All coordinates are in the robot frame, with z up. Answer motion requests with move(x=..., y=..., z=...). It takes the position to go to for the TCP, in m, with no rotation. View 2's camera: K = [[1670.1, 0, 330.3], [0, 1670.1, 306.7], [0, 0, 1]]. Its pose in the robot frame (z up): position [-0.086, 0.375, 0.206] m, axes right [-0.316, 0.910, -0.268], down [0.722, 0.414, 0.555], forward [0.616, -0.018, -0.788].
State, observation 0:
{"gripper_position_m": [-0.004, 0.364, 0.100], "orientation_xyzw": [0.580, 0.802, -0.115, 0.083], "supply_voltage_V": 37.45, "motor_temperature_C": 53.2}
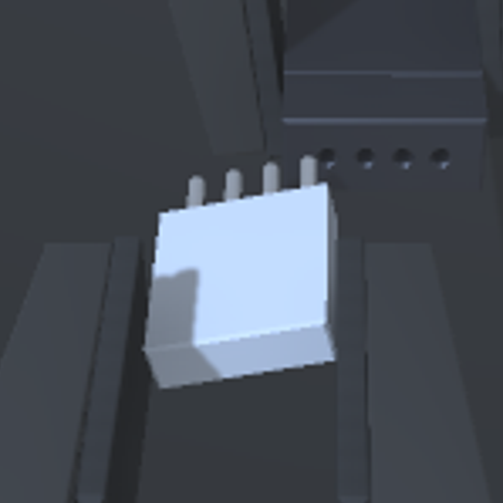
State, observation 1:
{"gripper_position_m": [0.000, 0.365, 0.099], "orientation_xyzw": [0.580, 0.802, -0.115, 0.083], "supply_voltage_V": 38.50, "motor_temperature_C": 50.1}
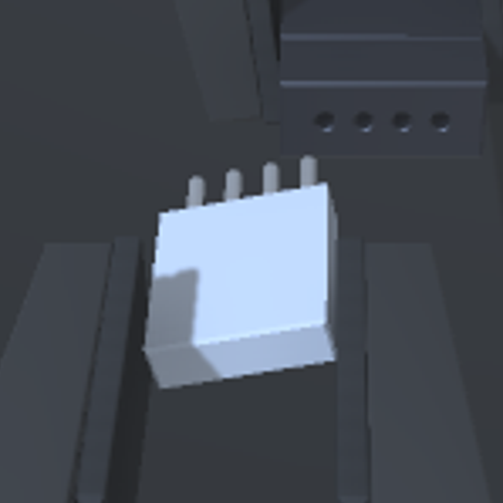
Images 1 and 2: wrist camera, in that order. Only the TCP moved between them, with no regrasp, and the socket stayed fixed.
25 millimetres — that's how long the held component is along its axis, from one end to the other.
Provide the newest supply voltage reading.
38.50 V
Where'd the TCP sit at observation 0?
[-0.004, 0.364, 0.100]
